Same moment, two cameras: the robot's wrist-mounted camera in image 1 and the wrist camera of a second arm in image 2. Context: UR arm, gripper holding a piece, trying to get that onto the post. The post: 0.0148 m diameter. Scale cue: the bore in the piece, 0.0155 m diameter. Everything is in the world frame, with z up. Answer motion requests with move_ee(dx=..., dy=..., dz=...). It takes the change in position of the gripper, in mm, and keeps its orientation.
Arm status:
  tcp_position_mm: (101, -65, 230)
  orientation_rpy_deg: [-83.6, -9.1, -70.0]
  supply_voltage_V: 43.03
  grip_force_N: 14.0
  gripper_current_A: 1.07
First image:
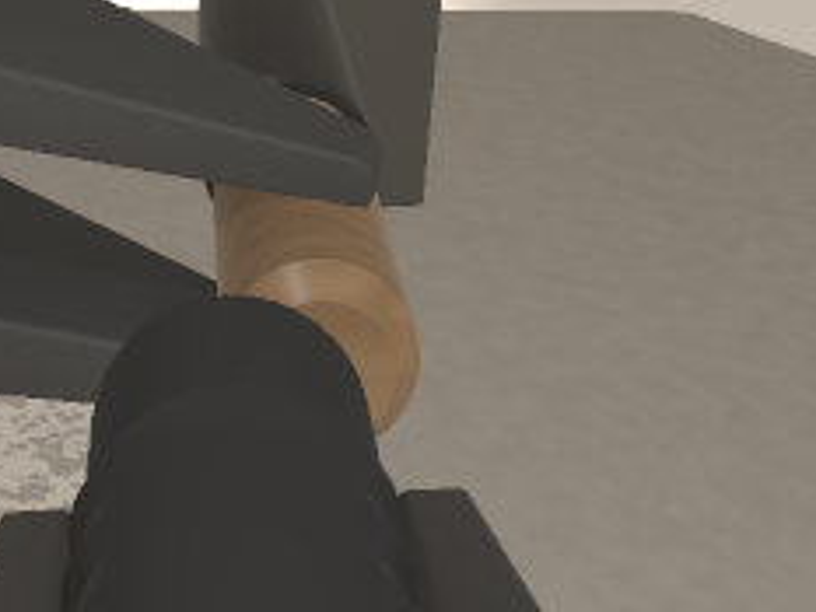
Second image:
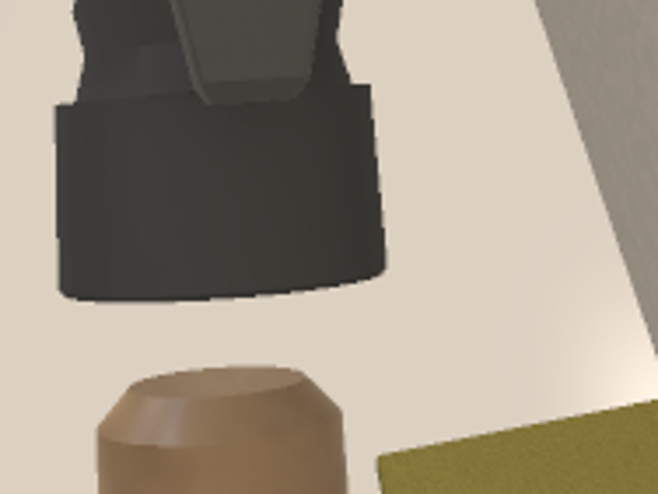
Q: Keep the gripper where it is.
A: move_ee(dx=0, dy=0, dz=0)
